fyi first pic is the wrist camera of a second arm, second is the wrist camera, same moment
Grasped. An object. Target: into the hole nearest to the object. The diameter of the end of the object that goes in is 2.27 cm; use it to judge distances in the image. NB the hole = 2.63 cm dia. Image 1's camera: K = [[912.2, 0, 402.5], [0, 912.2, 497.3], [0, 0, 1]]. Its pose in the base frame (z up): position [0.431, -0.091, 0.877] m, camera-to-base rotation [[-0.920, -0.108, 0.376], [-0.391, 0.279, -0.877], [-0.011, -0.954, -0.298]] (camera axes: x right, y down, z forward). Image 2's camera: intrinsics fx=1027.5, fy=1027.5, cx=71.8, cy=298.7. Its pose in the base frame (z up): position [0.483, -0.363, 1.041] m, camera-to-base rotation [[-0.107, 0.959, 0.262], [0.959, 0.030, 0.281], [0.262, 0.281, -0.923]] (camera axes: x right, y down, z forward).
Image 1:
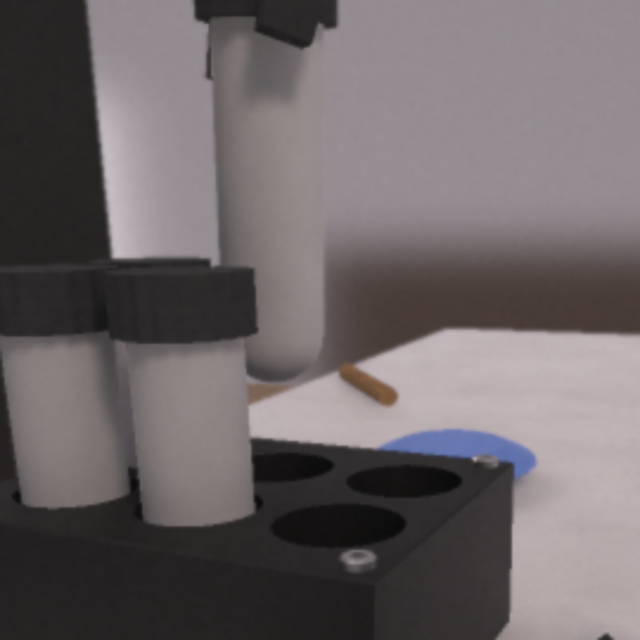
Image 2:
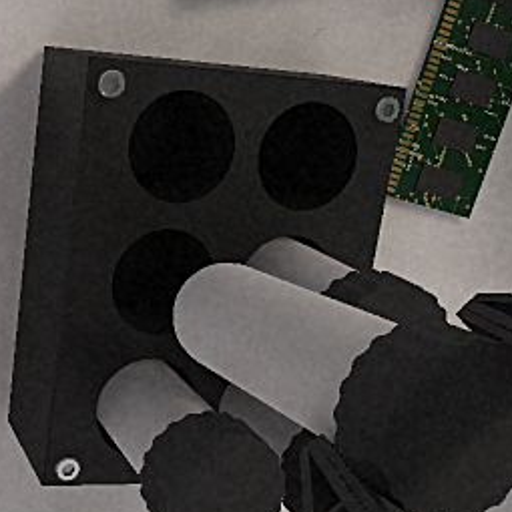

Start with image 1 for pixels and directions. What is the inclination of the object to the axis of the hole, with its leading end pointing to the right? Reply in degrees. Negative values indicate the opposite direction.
-2
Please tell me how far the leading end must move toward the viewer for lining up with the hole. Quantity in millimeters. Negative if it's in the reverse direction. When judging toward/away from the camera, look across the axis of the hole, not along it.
-1.6
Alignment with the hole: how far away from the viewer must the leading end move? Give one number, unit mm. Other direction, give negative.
1.6
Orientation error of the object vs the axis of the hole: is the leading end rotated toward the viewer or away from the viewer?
Away
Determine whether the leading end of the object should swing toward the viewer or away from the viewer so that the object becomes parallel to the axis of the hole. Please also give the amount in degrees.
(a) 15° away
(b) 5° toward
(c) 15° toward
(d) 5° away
b
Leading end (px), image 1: (274, 380)
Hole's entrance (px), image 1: (278, 466)
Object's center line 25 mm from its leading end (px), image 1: (271, 269)
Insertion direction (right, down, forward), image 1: [0.01, 0.95, 0.30]
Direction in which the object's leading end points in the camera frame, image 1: [-0.03, 0.93, 0.37]
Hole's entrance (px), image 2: (164, 282)
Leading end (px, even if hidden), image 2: (203, 304)
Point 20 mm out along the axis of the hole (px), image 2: (195, 306)
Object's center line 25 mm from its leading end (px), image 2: (259, 332)
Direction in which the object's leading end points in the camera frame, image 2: [-0.32, -0.21, 0.92]
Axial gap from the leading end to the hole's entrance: 21.0 mm
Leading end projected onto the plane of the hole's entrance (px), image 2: (170, 279)
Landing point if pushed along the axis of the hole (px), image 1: (278, 468)
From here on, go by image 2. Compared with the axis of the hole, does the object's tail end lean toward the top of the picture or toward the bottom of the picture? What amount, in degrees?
4° up
